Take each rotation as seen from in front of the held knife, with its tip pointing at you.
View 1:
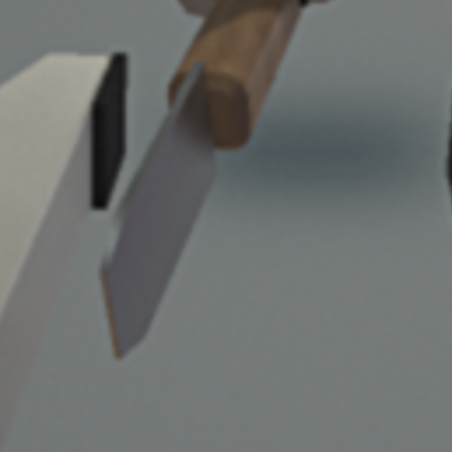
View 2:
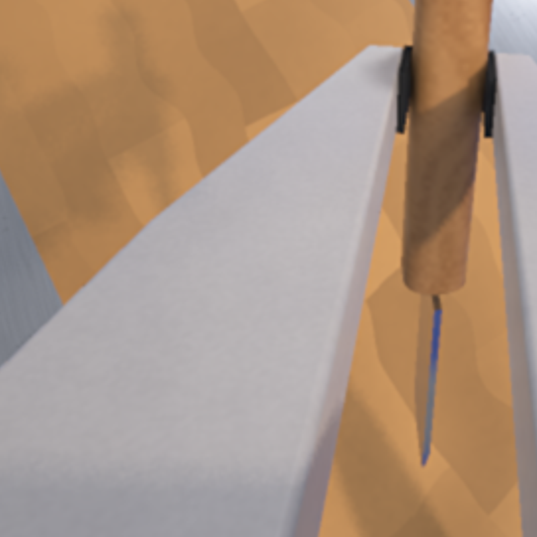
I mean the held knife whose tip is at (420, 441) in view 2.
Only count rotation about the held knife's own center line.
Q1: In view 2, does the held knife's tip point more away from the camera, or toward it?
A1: Away

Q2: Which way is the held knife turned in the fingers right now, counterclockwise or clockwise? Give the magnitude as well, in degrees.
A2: 9° clockwise

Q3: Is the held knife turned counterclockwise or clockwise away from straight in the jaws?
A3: Clockwise
